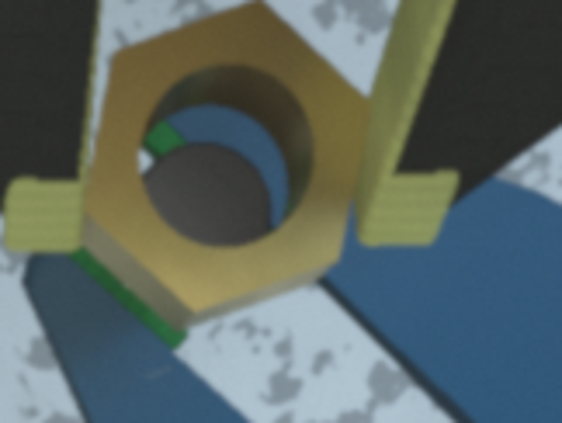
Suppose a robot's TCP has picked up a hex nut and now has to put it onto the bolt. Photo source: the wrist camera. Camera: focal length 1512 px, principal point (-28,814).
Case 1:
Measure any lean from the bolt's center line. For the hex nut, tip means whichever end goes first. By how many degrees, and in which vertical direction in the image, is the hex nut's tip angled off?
7° down

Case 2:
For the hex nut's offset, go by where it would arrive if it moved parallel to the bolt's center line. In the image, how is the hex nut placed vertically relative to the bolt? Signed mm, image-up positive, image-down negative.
+1.9 mm

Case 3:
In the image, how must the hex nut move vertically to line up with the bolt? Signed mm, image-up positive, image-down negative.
-1.9 mm
